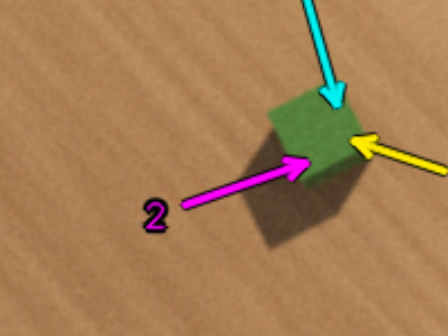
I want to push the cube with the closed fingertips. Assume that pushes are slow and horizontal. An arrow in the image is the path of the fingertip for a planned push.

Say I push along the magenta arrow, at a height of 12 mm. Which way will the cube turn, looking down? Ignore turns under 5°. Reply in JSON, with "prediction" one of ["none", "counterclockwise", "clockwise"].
{"prediction": "counterclockwise"}
